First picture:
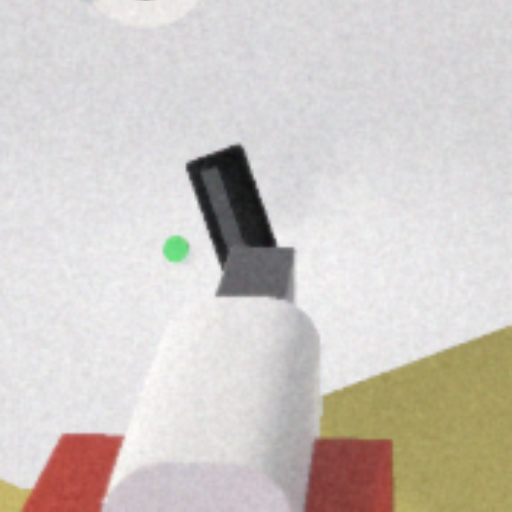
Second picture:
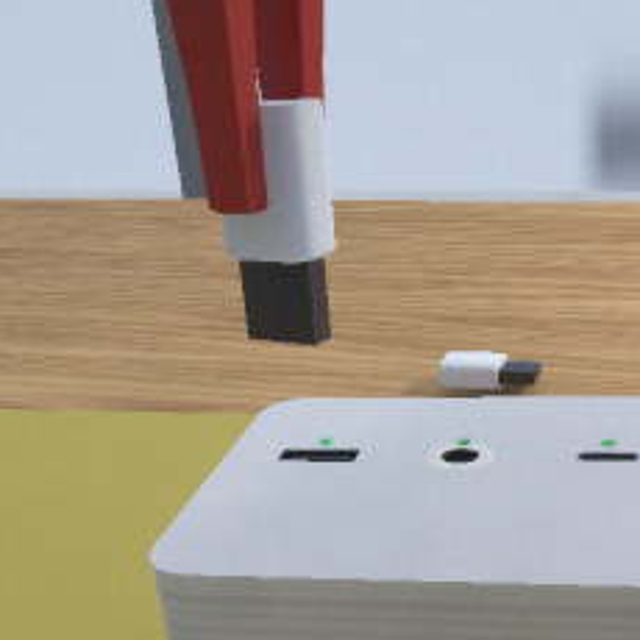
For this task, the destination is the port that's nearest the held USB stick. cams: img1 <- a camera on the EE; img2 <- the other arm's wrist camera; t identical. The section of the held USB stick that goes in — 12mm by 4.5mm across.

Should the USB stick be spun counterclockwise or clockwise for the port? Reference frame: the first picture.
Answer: Counterclockwise
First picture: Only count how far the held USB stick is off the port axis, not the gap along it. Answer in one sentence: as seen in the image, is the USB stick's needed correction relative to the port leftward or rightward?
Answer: Its needed correction is leftward.
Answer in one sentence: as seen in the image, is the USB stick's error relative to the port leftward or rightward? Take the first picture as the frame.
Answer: Its error is rightward.
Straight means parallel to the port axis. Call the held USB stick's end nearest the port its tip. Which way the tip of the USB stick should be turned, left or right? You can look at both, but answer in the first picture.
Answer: It should be turned to the left.
